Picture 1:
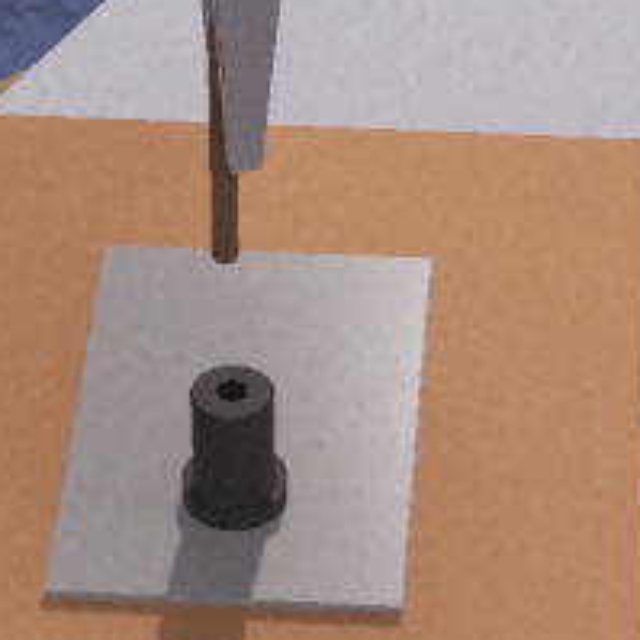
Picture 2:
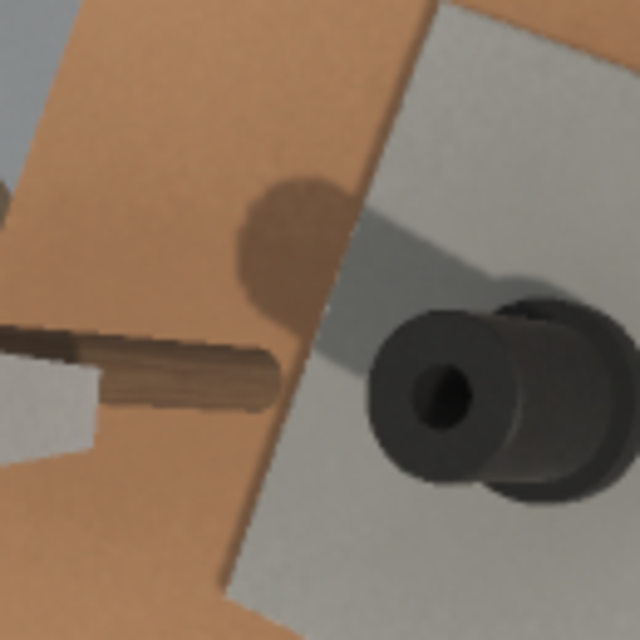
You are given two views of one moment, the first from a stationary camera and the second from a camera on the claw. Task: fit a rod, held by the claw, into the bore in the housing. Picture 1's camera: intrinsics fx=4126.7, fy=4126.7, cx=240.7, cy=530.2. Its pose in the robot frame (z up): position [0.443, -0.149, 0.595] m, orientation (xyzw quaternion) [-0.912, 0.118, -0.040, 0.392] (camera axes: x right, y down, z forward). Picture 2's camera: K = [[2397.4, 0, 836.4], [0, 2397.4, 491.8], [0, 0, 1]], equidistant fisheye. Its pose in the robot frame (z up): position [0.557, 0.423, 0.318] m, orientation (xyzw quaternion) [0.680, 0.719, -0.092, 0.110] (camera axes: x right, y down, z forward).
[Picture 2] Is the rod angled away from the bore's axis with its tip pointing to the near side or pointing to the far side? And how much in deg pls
near side, 6 degrees
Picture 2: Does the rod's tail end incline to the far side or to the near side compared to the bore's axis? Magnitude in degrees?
far side, 6 degrees
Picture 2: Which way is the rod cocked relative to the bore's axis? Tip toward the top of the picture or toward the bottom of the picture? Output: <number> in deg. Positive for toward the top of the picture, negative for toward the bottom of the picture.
-1
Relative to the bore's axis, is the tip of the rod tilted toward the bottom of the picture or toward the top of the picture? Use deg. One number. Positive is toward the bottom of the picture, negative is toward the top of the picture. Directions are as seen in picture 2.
1
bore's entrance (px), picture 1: (232, 390)
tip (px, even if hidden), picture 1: (225, 256)
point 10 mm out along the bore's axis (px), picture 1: (231, 344)
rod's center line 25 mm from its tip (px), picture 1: (223, 142)
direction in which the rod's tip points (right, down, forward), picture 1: [0.01, 0.65, 0.76]
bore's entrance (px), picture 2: (441, 396)
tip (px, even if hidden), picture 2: (260, 380)
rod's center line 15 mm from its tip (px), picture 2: (121, 370)
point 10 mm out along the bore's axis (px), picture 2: (383, 394)
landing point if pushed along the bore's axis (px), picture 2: (442, 389)
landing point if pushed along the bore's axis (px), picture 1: (229, 391)
